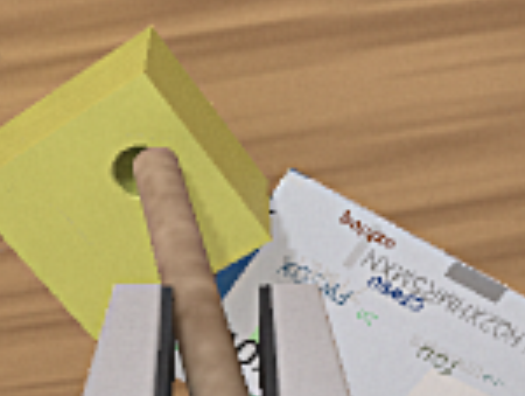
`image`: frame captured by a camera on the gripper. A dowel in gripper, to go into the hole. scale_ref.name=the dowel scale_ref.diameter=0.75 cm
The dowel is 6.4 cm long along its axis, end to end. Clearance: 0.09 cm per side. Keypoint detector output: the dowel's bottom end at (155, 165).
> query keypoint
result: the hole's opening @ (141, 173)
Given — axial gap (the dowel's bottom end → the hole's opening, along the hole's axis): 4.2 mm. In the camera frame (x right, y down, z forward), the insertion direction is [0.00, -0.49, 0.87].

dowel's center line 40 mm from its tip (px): (205, 345)
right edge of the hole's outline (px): (169, 176)
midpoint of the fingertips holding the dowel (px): (216, 319)
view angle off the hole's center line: 28 degrees
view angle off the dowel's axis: 38 degrees
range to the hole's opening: 17.7 cm
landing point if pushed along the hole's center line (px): (157, 153)
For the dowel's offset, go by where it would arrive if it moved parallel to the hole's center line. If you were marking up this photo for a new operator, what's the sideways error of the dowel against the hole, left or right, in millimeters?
Right, 2.2 mm
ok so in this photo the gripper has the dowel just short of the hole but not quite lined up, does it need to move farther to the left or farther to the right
farther to the left
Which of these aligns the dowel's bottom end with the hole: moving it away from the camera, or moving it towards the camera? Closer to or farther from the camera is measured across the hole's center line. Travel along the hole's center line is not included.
away
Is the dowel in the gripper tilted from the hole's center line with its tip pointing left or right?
left
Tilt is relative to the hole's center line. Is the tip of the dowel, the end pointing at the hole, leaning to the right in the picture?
No
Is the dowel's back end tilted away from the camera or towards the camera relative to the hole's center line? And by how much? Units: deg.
away, 8 degrees
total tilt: 16 degrees
